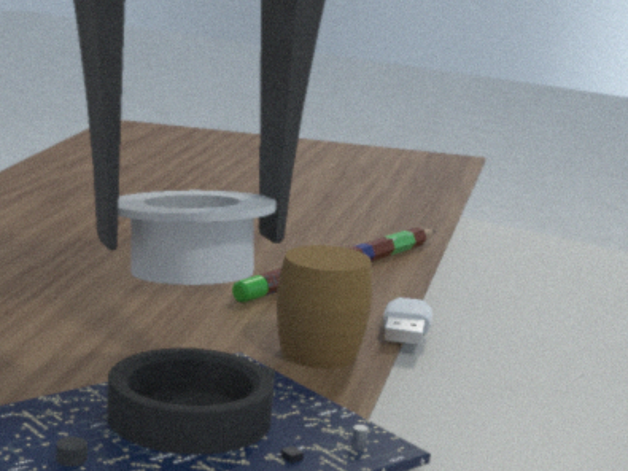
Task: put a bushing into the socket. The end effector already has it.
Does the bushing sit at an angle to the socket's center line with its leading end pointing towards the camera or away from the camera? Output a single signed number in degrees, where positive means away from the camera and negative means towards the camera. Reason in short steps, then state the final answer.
Leading end at (192,272)
10 mm back along its center line: (192,233)
If it were straight, that would be at (193,234)
The difference has a component of 1.3 px away from the camera
At about 1.1 px/mm, that's 1.3 / 1.1 = 1.2 mm
Its tail end leans asin(1.2 / 10) = 7° that way, so its leading end points towards the camera
=> -7

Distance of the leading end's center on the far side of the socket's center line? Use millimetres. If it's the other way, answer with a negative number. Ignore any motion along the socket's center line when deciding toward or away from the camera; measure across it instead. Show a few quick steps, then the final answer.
Leading end at (192,272), socket at (190,377)
Gap along the axis ≈ 29.5 mm
Pushed straight in, it lands at (187,377)
Its miss has a component of 0.7 px towards the camera
Scale that way ≈ 1.44 px/mm
Offset = 0.7 / 1.44 = 0.5 mm
=> -0.5
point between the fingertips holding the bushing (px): (190,242)
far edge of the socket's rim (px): (191,354)
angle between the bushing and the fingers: 3°
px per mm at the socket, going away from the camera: 1.4
